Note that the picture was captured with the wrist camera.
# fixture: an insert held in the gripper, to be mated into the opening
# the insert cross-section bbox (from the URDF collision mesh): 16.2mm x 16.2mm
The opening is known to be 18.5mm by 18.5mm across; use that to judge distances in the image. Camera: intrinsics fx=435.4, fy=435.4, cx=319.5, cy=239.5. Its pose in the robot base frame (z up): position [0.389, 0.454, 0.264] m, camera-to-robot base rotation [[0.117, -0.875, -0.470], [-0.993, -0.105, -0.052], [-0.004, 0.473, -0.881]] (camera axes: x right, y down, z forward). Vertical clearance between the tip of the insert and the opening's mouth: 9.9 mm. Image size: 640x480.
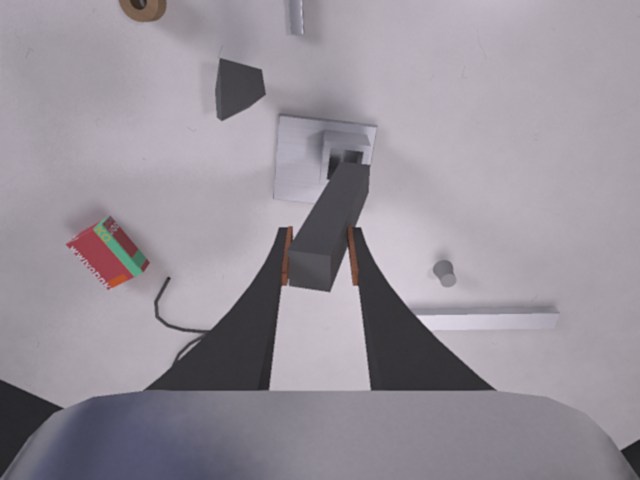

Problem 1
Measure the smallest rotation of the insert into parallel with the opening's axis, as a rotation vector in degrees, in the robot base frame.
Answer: [14, 4, 0]

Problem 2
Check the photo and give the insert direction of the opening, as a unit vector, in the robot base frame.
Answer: [0.00, 0.00, -1.00]

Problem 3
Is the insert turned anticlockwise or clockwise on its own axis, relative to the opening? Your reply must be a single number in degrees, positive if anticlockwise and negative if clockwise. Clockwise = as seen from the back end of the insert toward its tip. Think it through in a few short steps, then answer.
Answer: Across its tip, its midline runs from x=340, y=176 to x=369, y=178
Matched to the opening, that would run from x=340, y=174 to x=369, y=180
So it's rolled about 7° anticlockwise
So: 7

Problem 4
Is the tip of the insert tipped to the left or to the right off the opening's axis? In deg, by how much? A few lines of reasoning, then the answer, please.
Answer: Tip at x=354, y=177
50 mm back along its center line: x=334, y=219
If it were straight, that would be at x=362, y=216
The difference has a component of 28.4 px to the left
At about 2.26 px/mm, that's 28.4 / 2.26 = 12.6 mm
Its back end leans asin(12.6 / 50) = 15° that way, so its tip points to the right
So: 15 deg right

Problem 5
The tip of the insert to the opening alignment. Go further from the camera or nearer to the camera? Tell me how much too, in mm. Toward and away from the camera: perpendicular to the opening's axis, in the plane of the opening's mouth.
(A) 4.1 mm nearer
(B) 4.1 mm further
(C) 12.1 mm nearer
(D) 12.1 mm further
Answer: A

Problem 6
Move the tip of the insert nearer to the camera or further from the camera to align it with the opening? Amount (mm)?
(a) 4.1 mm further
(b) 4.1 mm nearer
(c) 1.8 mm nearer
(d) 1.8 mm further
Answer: b

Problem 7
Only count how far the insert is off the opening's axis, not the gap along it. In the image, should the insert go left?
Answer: Yes

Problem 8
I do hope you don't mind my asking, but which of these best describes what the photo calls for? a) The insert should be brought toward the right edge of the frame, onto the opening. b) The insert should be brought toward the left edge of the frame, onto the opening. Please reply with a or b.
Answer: b

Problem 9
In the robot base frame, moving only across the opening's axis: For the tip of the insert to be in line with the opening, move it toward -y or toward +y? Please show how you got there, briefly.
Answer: Move to the right ≈ -4.3 mm, along [0.30, -0.95, 0.00]
Move further from the camera ≈ -4.1 mm, along [-0.95, -0.30, 0.00]
y: -4.3 × -0.95 + -4.1 × -0.3 = 5.3 mm
So: +y

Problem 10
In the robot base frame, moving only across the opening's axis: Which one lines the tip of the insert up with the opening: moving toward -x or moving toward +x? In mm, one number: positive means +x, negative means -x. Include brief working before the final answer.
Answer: Move to the right ≈ -4.3 mm, along [0.30, -0.95, 0.00]
Move further from the camera ≈ -4.1 mm, along [-0.95, -0.30, 0.00]
x: -4.3 × 0.3 + -4.1 × -0.95 = 2.6 mm
So: 2.6
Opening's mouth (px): x=344, y=165
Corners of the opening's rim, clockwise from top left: x=330, y=147, x=363, y=151, x=358, y=183, x=326, y=179
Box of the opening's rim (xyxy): [326, 147, 363, 183]
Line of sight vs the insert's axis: 25 deg
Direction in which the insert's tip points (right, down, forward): [0.25, -0.50, 0.83]
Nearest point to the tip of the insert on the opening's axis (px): x=345, y=171
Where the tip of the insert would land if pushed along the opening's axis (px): x=353, y=171
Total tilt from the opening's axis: 15 deg
